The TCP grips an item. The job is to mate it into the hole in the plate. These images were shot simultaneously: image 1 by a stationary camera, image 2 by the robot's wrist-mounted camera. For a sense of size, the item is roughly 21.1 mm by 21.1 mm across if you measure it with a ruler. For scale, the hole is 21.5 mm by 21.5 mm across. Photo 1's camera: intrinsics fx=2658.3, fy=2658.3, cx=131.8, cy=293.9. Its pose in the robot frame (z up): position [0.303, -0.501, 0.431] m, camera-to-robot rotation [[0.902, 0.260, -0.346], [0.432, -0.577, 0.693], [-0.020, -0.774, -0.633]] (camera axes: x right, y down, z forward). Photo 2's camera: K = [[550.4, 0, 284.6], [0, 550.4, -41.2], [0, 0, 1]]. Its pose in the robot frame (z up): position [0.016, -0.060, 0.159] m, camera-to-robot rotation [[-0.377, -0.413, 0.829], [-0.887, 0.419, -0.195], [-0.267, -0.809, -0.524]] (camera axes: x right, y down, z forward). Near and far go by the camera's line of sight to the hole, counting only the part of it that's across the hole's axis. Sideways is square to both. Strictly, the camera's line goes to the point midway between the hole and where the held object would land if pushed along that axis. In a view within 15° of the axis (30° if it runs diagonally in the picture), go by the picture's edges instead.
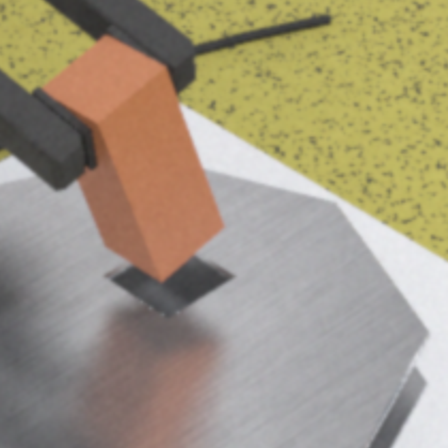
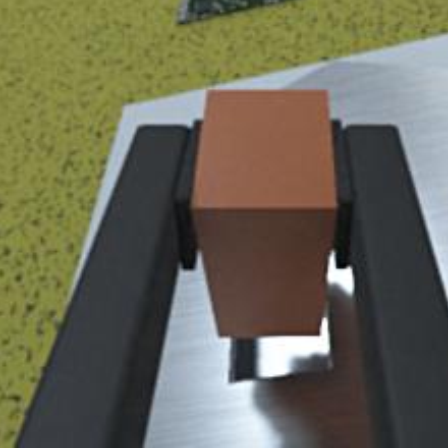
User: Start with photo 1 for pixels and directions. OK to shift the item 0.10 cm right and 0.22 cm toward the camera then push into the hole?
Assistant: No. That move goes the wrong way. Swing the item's top 15 deg right and 6 deg away from the camera, pivoting on its lower end. Twist it 2 deg counterclockwise, as seen from its top. Move the item 0.10 cm right and 0.22 cm away from the camera. Then push it straight in.
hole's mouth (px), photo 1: [169, 276]
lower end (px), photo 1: [164, 237]
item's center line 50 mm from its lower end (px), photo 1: [104, 84]
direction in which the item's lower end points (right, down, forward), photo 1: [0.28, 0.67, 0.69]
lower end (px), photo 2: [271, 281]
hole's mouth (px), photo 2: [278, 317]
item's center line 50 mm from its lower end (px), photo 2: [266, 150]
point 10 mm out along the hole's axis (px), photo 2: [265, 296]
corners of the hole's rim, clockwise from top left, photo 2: [236, 277], [320, 262], [328, 364], [231, 379]
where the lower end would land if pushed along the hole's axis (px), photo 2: [287, 311]
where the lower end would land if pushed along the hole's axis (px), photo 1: [165, 282]
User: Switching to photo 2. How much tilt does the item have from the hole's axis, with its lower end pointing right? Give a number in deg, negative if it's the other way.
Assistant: -10
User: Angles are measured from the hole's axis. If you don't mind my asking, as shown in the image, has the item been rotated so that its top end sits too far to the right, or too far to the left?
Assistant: Its top end sits 10° too far to the right.
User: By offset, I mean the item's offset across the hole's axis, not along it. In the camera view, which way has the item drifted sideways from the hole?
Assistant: To the right
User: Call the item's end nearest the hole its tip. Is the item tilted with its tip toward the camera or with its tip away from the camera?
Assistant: It's tilted 13° with its tip away from the camera.
